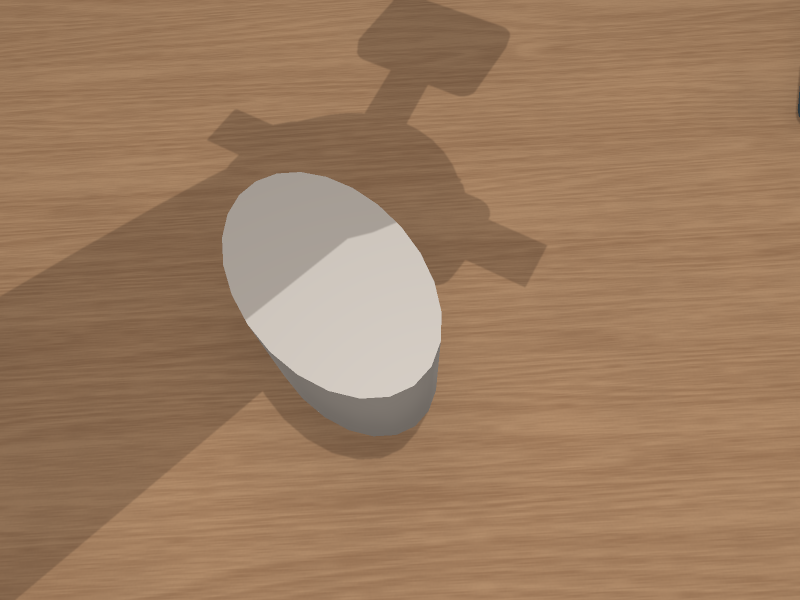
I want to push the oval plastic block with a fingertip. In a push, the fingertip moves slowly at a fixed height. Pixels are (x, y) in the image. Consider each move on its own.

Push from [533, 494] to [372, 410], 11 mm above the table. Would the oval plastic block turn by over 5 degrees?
Yes

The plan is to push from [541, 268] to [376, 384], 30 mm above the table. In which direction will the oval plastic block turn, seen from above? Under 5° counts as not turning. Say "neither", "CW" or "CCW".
CW

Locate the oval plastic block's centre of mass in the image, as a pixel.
[338, 307]

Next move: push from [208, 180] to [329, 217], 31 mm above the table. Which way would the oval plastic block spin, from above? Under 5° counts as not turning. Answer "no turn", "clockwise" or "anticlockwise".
clockwise

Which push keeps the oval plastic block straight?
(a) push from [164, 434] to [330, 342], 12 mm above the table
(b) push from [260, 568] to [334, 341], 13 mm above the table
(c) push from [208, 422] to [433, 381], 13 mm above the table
(b)

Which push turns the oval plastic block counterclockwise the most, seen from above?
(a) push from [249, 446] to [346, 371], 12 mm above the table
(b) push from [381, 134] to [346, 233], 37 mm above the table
(a)
